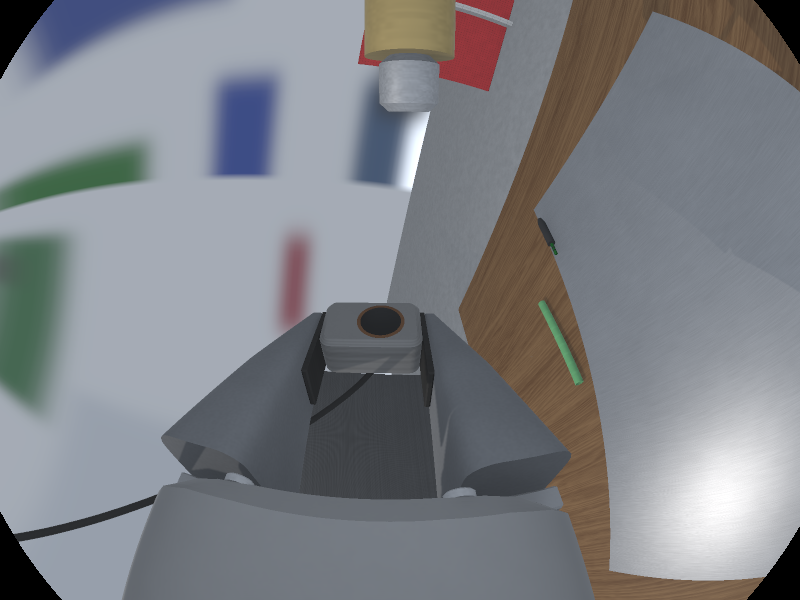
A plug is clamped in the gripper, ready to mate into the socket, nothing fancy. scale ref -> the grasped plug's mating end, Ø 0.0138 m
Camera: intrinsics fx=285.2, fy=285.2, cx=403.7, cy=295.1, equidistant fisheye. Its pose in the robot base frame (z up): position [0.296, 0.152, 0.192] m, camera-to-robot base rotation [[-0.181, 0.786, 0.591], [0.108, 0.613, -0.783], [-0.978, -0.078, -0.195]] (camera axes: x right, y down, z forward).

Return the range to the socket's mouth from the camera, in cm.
9.9 cm

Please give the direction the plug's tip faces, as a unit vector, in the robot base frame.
[0.98, -0.01, -0.17]

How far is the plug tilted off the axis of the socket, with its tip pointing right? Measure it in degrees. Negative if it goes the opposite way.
1

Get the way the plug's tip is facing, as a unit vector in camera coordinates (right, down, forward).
[-0.01, 0.78, 0.62]

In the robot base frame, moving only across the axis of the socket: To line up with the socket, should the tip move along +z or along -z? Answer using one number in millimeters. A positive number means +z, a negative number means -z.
7.0

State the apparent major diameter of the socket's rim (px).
41 px

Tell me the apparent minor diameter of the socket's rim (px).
28 px

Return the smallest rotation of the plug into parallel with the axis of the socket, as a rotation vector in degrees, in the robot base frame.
[0, -1, 1]

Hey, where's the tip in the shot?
(408, 111)

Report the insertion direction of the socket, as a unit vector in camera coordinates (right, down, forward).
[-0.03, 0.79, 0.61]

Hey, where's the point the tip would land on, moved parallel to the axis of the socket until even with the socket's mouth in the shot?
(401, 322)

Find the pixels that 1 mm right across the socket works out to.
2.9

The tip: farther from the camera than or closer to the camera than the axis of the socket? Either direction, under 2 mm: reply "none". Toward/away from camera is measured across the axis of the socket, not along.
none

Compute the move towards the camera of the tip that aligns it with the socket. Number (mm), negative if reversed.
-0.8

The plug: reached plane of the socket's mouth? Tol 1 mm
no

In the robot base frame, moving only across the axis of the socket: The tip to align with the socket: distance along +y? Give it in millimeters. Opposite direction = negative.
-1.3

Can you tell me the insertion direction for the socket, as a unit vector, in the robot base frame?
[0.99, 0.00, -0.15]

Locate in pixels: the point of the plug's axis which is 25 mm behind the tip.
(409, 15)

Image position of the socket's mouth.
(380, 320)
